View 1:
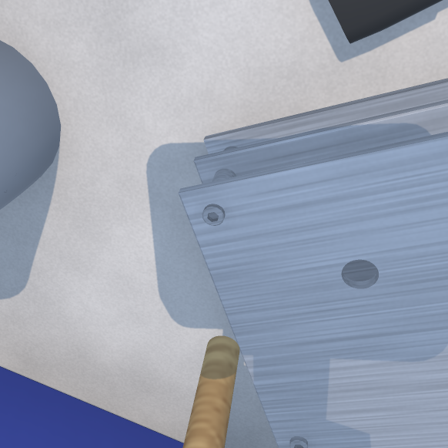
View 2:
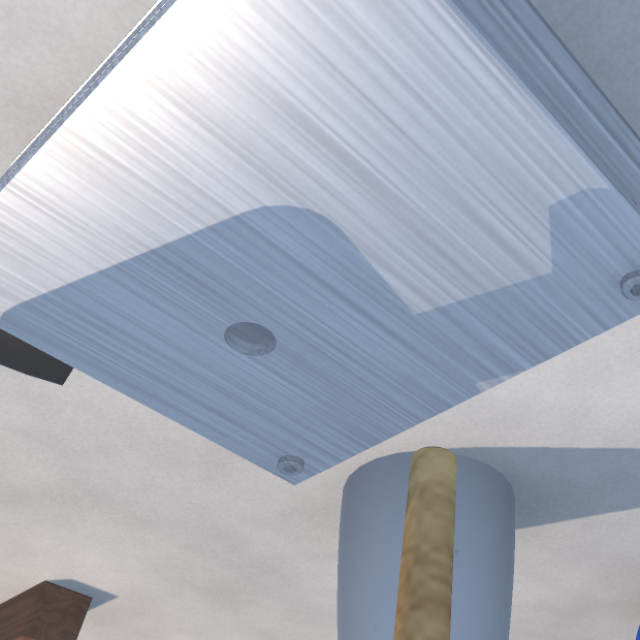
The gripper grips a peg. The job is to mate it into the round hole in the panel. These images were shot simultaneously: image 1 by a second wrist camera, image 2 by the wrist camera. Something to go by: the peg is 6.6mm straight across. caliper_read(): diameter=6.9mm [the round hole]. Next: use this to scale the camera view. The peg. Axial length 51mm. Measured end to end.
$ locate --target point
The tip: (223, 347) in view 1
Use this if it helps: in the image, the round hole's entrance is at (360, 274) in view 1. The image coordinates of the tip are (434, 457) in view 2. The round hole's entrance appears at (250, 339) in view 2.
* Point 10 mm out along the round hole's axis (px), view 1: (364, 311)
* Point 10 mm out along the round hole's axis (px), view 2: (231, 402)
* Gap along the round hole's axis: 6.7 mm
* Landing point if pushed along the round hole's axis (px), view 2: (435, 417)
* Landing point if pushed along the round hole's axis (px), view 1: (228, 322)
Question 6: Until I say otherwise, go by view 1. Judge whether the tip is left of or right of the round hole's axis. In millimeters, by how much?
25.1 mm left
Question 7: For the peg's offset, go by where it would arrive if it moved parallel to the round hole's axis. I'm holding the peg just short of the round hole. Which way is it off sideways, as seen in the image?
Left.
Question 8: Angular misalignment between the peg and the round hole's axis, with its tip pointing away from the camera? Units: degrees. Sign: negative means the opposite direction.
1
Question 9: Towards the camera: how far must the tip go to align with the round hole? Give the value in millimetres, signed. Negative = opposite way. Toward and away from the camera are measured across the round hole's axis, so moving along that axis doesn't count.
15.7
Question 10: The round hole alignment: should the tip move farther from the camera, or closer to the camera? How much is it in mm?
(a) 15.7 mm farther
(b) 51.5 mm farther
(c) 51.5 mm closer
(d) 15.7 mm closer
d
